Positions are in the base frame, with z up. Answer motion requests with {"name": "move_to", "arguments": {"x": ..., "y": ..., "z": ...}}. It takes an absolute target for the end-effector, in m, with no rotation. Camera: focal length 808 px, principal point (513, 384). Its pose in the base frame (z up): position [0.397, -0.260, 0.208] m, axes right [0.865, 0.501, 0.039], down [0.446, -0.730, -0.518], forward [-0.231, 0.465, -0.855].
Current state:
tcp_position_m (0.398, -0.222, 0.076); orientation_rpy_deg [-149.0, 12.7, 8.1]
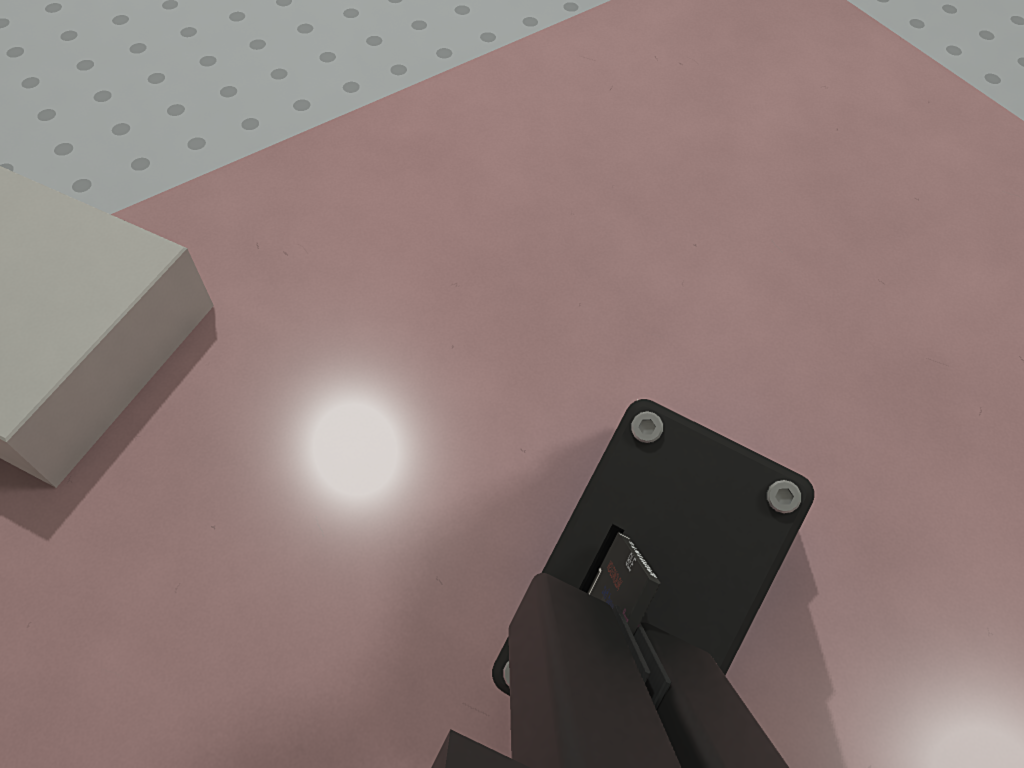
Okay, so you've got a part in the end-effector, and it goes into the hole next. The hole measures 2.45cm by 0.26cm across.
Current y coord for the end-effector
-0.222

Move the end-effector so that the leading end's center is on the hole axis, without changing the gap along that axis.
{"name": "move_to", "arguments": {"x": 0.396, "y": -0.222, "z": 0.076}}
